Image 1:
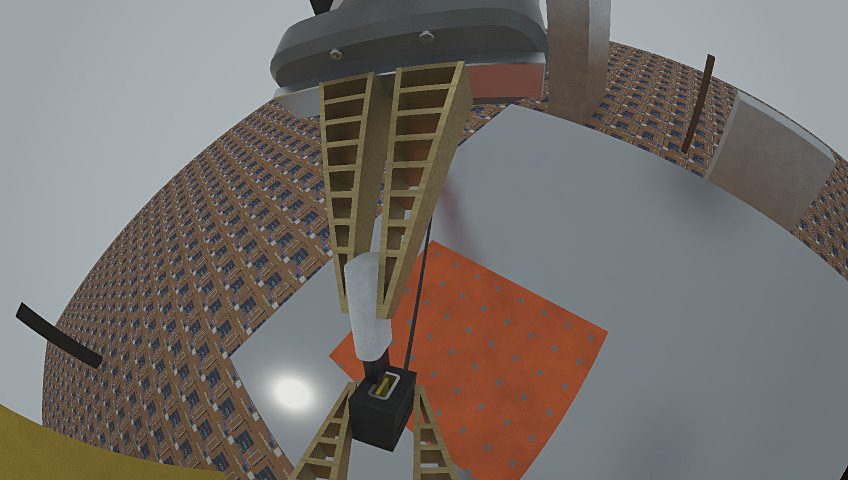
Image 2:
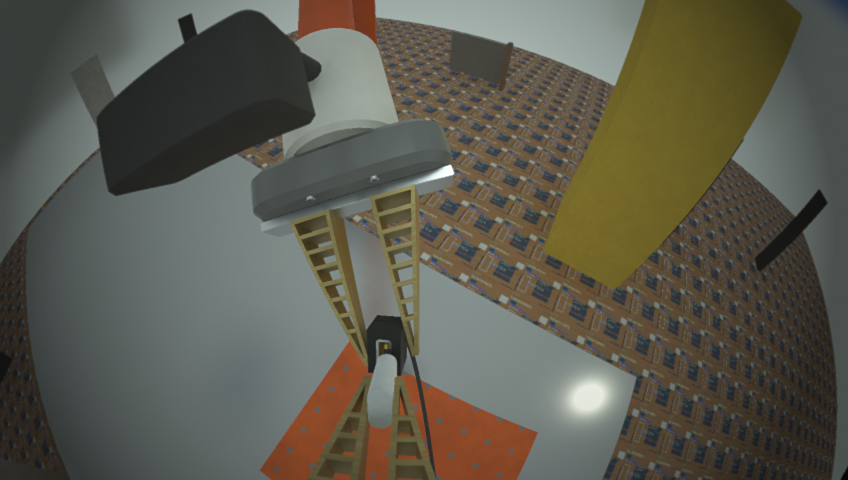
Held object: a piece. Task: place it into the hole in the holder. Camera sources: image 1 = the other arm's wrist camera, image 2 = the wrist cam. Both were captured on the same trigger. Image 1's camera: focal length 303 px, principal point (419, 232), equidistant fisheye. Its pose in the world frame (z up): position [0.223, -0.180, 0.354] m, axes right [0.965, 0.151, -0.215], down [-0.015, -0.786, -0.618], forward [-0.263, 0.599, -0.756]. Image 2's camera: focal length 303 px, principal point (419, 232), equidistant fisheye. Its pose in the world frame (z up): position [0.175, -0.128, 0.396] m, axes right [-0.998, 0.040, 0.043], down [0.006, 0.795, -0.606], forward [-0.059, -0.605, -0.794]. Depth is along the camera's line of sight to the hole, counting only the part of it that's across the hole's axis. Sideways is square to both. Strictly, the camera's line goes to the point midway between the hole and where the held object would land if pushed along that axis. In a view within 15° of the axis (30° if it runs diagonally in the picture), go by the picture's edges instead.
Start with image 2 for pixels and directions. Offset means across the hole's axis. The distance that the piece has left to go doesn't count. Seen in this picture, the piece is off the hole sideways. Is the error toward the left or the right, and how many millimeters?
Toward the right, 3.6 mm

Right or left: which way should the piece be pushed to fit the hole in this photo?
It should be pushed to the left.

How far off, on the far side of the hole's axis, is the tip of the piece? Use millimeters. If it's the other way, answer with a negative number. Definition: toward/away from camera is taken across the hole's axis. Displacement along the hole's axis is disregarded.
+0.5

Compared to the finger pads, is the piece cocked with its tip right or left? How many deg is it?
0°

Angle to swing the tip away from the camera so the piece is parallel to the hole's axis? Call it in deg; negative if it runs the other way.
-5

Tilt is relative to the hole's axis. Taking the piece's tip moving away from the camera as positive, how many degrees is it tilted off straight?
5°

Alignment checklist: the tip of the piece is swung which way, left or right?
left

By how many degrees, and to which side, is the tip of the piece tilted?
5° to the left
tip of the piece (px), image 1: (378, 374)
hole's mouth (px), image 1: (384, 384)
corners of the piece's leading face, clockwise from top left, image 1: (379, 363), (390, 365), (377, 385), (366, 382)
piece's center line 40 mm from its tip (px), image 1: (366, 271)
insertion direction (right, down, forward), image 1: [-0.09, 0.97, 0.23]
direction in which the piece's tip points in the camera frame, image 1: [0.04, 0.97, 0.24]
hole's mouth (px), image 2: (383, 353)
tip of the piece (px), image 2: (389, 360)
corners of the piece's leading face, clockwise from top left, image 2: (384, 348), (393, 349), (393, 371), (384, 370)
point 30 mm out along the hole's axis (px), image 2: (368, 384)
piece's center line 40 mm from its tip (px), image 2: (380, 404)
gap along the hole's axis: 2.8 mm
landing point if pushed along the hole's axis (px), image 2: (390, 357)
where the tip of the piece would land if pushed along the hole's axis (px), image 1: (378, 379)

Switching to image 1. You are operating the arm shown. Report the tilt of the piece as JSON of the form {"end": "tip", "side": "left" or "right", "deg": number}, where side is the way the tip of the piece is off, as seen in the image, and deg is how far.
{"end": "tip", "side": "right", "deg": 7}

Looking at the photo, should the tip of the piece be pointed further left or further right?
It should be pointed further left.
